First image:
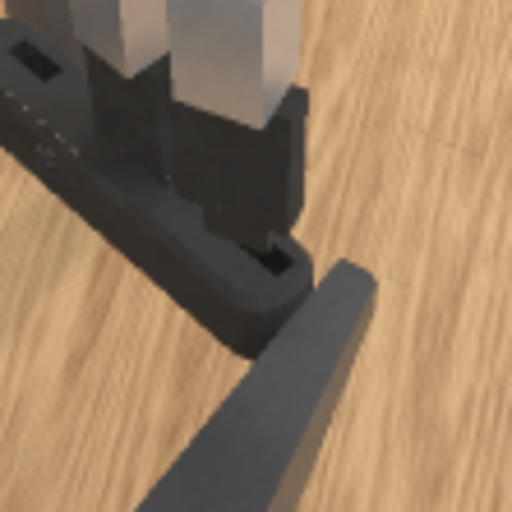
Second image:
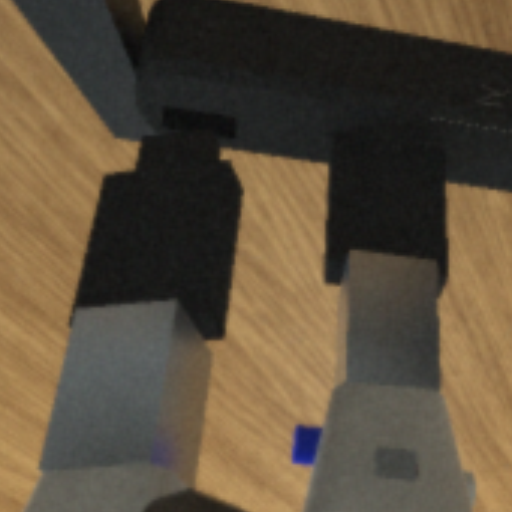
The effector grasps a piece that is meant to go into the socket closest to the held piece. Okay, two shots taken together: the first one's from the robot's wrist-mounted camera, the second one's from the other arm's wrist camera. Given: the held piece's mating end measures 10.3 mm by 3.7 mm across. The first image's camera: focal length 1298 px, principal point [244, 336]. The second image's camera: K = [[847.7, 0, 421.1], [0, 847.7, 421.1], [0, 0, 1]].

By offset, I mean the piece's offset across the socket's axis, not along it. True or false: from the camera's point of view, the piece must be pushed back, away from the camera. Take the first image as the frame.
True
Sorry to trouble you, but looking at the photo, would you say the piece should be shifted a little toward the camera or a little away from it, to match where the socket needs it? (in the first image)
away
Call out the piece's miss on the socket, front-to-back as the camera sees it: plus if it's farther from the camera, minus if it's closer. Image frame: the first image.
-5 mm
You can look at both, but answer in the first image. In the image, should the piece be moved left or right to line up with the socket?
Right
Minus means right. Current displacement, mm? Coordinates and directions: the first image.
3 mm
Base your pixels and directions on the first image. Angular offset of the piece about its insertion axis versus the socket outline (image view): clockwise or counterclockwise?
counterclockwise
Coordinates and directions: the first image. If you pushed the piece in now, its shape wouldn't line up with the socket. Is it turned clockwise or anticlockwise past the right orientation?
It's turned anticlockwise past it.
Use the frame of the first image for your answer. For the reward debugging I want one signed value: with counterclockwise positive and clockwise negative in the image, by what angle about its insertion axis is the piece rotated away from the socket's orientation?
22°
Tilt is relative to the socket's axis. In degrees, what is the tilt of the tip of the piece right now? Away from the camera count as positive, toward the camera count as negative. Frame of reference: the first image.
+2°
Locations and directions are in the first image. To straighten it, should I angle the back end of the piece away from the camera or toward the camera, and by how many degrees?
Away from the camera, 2 degrees
